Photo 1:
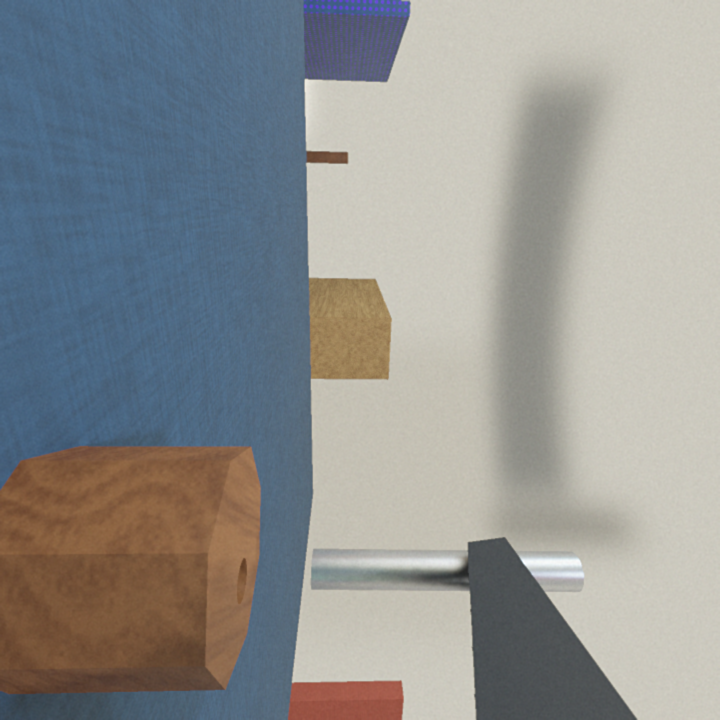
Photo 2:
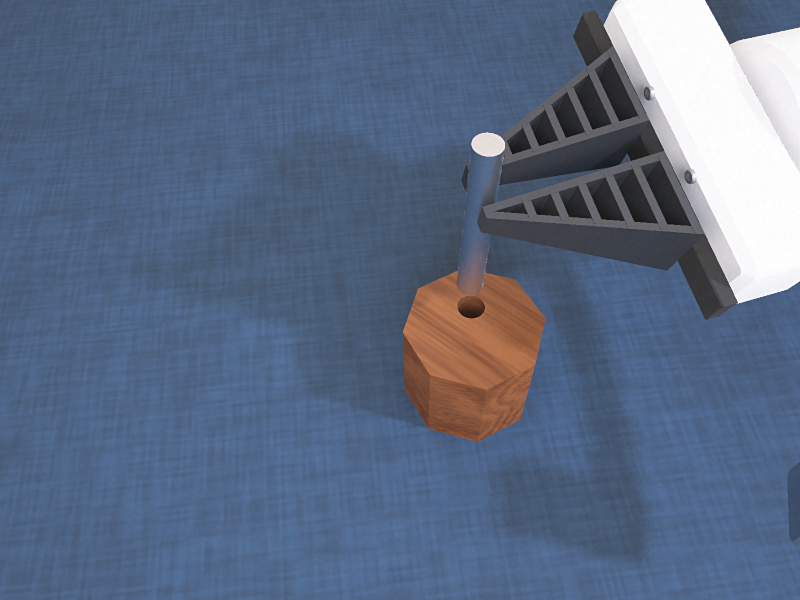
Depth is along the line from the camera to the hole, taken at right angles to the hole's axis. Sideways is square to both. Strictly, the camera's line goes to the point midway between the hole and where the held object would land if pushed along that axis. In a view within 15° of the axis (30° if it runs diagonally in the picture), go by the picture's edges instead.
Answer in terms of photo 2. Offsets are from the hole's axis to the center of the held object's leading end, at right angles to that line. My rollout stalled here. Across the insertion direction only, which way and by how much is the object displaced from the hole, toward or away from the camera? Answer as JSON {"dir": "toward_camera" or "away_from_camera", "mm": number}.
{"dir": "toward_camera", "mm": 2.4}
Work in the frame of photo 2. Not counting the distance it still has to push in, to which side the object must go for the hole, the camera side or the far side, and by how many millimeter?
To the far side, 2.4 mm.
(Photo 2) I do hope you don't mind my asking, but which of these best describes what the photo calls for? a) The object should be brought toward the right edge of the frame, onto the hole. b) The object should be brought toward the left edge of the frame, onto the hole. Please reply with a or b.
a
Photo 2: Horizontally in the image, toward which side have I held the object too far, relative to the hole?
The left.
